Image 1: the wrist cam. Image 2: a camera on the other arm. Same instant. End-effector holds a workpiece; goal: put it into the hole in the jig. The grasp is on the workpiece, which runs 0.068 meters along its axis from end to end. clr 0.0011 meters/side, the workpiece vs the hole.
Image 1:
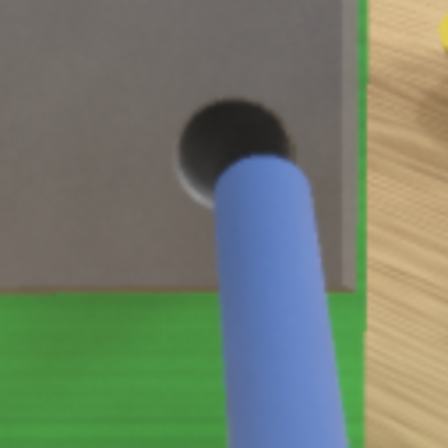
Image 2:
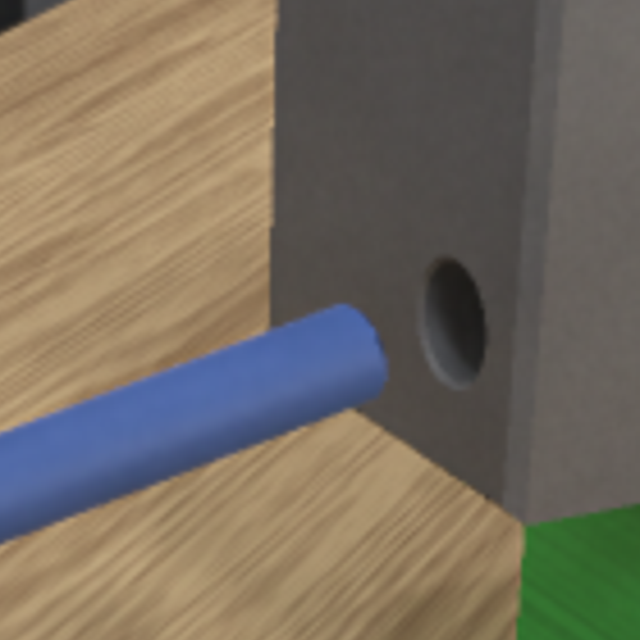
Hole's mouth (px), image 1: [234, 155]
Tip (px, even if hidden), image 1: [261, 194]
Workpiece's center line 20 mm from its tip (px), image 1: [274, 314]
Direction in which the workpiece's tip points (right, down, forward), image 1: [-0.08, -0.51, 0.86]
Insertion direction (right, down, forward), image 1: [0.00, -0.36, 0.93]
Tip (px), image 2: [361, 350]
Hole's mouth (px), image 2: [450, 323]
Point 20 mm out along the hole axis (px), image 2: [255, 357]
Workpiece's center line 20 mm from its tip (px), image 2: [170, 423]
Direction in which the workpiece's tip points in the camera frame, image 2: [0.91, -0.36, 0.22]
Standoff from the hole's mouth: 10.8 mm
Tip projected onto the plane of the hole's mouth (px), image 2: [467, 331]
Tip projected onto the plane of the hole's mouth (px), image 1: [264, 154]
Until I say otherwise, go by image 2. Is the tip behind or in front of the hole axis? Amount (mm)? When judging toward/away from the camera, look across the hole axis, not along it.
2.9 mm in front
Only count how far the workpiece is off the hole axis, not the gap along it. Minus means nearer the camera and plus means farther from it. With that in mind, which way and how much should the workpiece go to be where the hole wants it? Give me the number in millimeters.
+2.9 mm
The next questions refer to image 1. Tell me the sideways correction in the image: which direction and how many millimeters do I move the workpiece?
Left, 3.0 mm
